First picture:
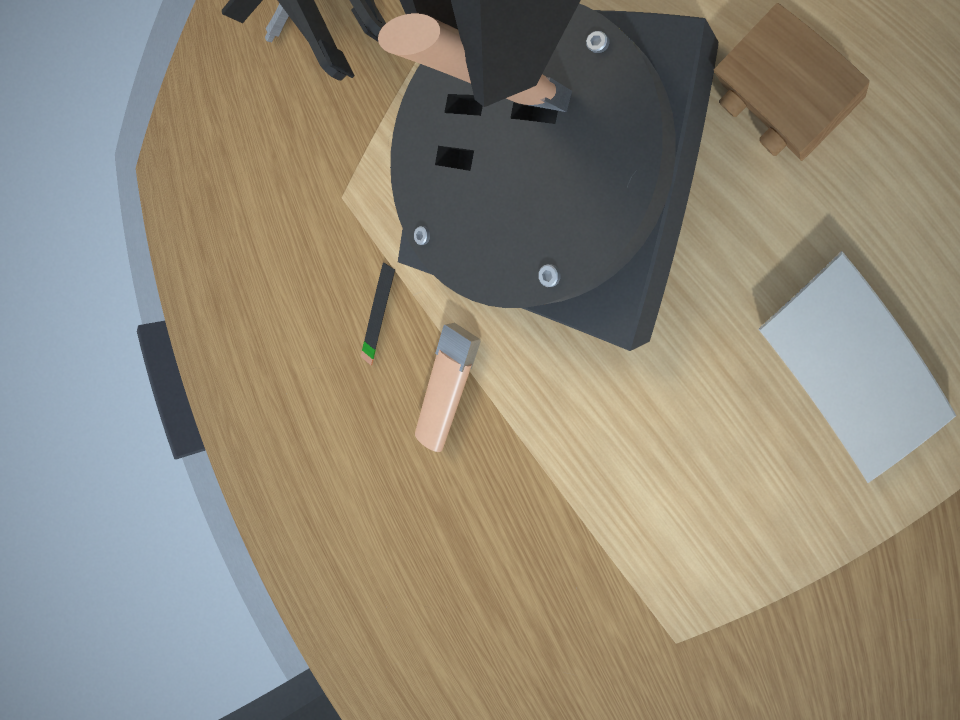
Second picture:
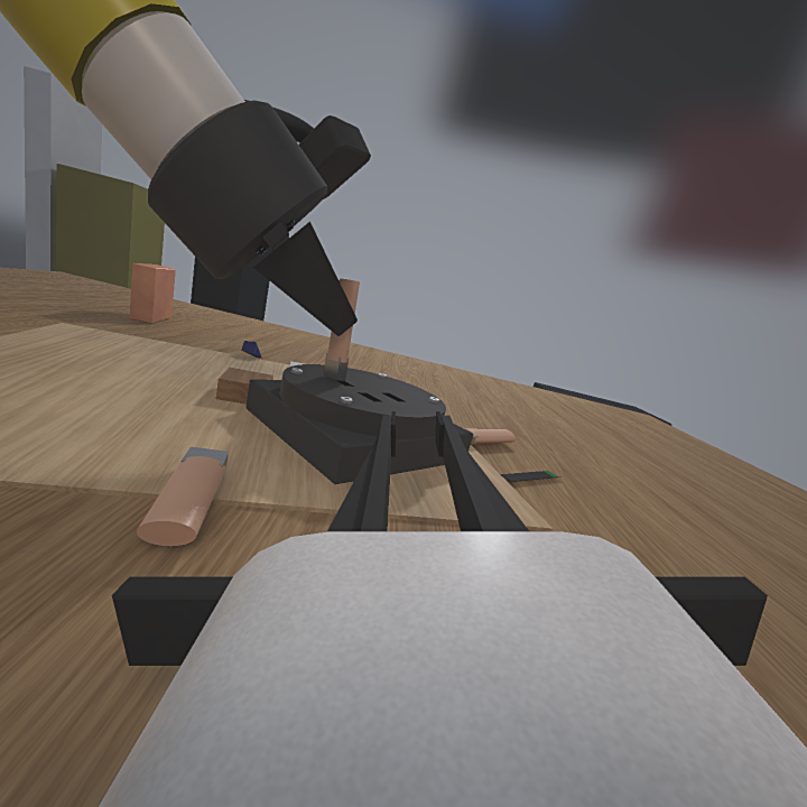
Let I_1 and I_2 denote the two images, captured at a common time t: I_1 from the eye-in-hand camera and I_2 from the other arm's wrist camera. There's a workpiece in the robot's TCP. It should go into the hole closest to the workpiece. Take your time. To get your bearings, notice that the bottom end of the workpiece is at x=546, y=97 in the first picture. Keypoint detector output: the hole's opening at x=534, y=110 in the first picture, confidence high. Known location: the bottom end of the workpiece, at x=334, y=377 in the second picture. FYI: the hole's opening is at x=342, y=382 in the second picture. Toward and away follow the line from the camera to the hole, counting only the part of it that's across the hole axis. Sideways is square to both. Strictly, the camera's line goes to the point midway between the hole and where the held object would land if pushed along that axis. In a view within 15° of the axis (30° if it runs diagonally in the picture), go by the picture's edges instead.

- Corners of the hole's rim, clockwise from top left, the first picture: x=514, y=97, x=559, y=101, x=555, y=124, x=510, y=118
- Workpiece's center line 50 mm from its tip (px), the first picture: x=442, y=48
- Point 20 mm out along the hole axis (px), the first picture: x=496, y=94
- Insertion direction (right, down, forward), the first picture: [0.62, -0.19, 0.76]
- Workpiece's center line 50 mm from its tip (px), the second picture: x=346, y=299
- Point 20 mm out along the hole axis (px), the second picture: x=348, y=352
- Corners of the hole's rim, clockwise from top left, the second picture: x=330, y=378, x=339, y=378, x=354, y=386, x=345, y=386
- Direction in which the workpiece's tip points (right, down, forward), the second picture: [-0.19, 0.95, 0.23]
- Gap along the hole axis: 0.0014 m
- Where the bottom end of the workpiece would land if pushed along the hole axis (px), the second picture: x=333, y=379
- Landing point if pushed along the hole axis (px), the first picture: x=548, y=99
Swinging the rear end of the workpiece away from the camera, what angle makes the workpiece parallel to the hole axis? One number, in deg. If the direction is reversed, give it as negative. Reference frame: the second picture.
-3
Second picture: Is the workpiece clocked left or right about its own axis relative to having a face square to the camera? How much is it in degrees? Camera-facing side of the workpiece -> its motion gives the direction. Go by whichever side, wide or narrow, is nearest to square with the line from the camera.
Right, 33 deg
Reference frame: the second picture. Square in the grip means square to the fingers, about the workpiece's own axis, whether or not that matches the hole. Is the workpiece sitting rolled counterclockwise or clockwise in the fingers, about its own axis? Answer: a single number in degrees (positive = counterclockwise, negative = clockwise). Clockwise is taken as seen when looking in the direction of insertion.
+25
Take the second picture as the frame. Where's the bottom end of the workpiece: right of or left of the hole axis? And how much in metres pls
Left, 0.0059 m
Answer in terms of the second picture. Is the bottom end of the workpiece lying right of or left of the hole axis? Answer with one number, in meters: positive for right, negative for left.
-0.0059
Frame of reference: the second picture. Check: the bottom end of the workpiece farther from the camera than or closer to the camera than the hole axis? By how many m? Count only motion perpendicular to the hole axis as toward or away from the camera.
Farther, 0.0011 m
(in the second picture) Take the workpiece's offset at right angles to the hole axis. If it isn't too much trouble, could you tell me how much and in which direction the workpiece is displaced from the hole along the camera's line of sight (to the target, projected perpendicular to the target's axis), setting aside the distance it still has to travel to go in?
1.1 mm away from the camera
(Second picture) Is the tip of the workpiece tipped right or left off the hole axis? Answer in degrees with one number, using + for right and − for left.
+2
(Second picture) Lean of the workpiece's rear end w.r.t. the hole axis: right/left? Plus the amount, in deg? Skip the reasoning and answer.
Left, 2 deg
